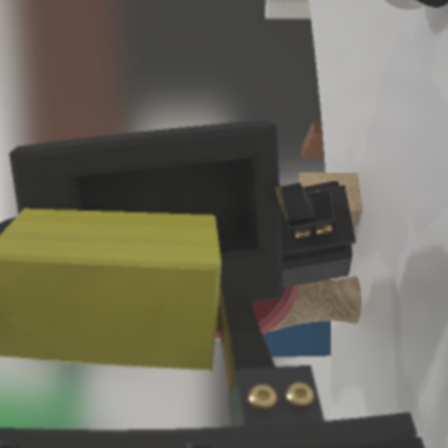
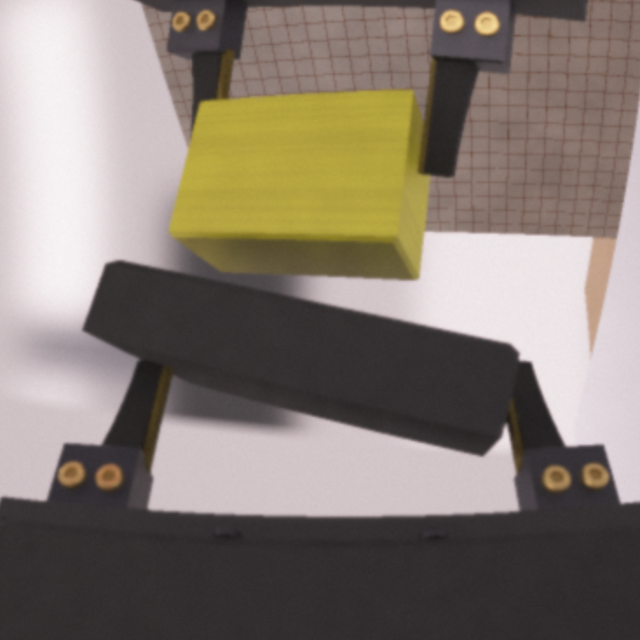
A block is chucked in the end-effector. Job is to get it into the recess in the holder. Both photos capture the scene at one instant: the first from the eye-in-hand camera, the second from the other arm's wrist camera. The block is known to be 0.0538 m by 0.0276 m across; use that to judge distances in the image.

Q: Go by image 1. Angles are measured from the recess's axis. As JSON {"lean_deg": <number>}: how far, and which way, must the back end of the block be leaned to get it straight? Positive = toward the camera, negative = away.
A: {"lean_deg": 2}

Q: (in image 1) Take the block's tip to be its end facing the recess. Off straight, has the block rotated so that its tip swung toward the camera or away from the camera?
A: Toward the camera

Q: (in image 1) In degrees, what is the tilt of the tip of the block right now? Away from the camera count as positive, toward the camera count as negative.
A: -2°

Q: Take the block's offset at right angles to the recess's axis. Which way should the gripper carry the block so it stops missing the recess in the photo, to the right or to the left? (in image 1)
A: It should carry it to the right.

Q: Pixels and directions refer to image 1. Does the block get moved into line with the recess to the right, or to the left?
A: right

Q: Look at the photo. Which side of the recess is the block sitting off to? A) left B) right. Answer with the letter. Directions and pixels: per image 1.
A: A

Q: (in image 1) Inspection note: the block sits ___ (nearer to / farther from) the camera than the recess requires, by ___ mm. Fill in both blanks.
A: Farther from, 6 mm

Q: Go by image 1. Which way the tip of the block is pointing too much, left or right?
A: It points too much to the right.

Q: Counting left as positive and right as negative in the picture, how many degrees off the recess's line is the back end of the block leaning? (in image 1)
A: 7°

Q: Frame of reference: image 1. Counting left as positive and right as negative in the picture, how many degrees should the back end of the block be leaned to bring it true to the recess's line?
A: -7°

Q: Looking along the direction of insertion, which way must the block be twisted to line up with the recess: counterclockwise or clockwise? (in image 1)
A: counterclockwise

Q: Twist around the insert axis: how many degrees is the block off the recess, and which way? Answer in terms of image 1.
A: 7°, clockwise

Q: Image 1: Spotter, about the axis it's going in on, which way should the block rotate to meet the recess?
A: Counterclockwise
